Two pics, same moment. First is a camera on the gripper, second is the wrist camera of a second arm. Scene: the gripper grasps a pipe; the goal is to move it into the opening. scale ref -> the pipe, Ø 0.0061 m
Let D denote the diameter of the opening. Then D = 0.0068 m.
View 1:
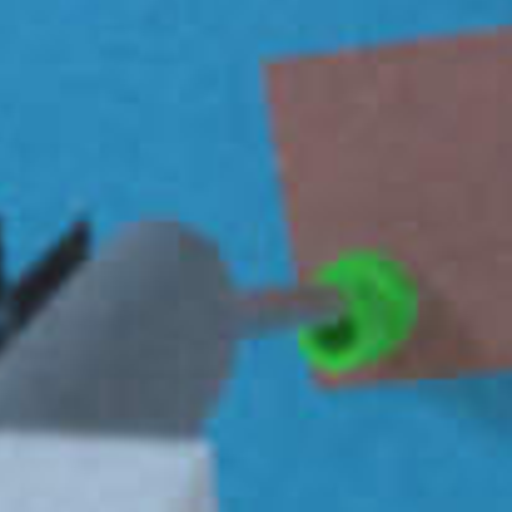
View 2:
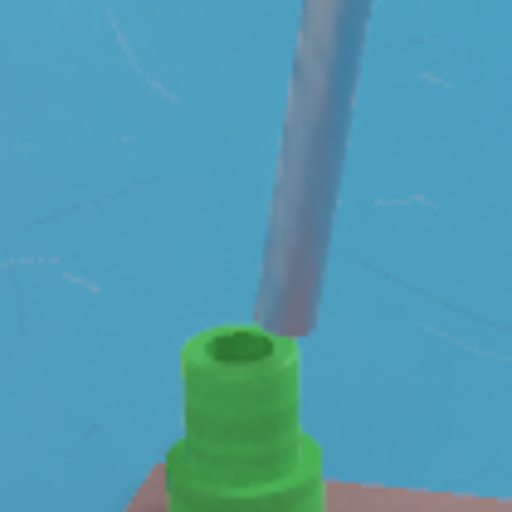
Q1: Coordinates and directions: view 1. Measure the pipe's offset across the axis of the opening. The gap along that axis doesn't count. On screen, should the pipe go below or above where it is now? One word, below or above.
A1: below
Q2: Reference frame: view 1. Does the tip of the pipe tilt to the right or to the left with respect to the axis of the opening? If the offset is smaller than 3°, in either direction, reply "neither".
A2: neither
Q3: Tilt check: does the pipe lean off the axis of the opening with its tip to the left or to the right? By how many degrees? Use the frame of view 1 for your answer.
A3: Left, 1.0°
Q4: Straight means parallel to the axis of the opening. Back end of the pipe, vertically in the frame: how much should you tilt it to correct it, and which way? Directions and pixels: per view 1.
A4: 11.0°, down
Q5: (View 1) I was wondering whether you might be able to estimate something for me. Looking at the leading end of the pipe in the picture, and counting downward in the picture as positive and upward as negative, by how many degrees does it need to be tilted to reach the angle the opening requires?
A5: -11.0°
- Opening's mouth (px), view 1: (332, 332)
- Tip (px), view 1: (325, 303)
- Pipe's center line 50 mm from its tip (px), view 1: (208, 318)
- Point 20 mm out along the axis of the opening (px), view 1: (291, 369)
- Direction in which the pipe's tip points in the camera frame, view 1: [0.10, 0.06, 0.99]
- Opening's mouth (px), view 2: (239, 347)
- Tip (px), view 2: (285, 320)
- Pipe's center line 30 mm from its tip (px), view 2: (332, 35)
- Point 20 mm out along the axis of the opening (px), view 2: (231, 155)
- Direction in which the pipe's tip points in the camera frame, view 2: [-0.15, 0.87, 0.46]
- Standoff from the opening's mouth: 3.8 mm
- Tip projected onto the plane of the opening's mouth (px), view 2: (286, 356)
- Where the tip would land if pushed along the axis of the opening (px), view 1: (333, 297)
